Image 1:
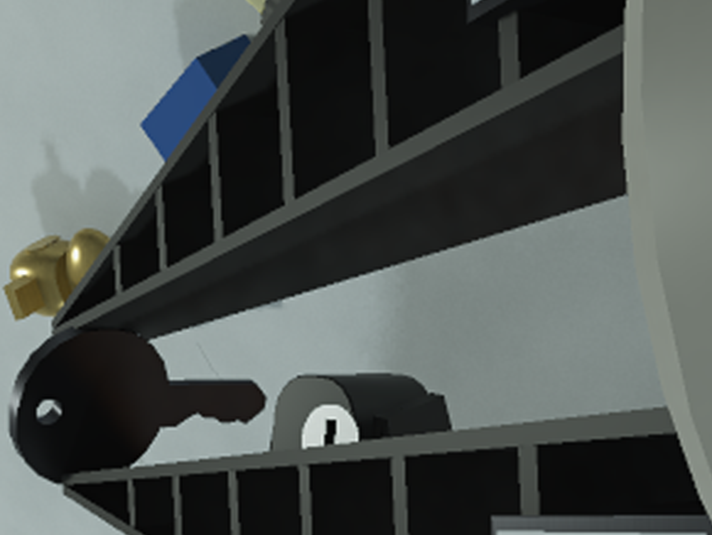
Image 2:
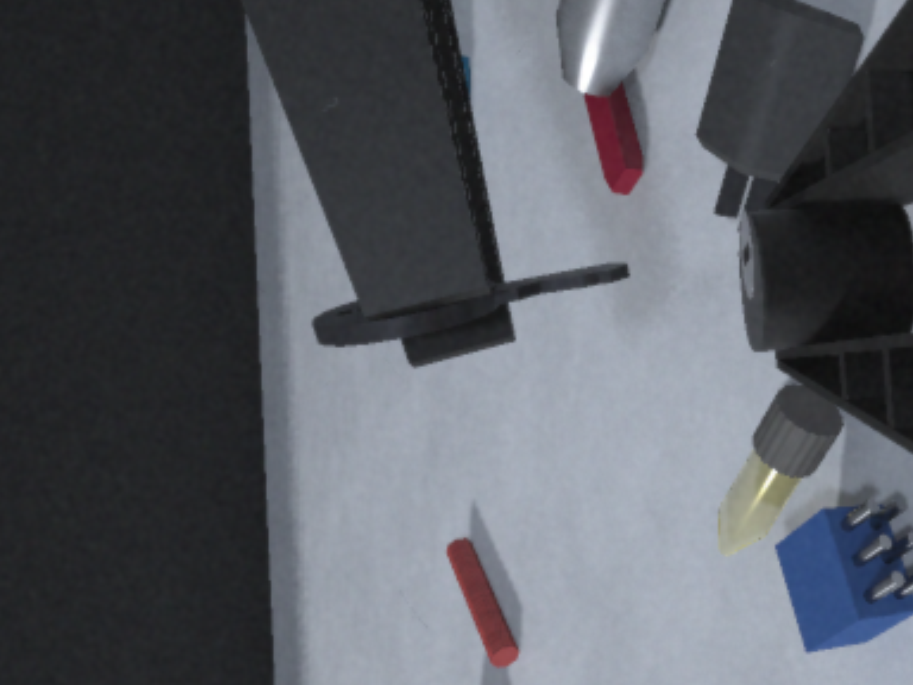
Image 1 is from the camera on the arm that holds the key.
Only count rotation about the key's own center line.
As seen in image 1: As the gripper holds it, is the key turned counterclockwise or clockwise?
clockwise
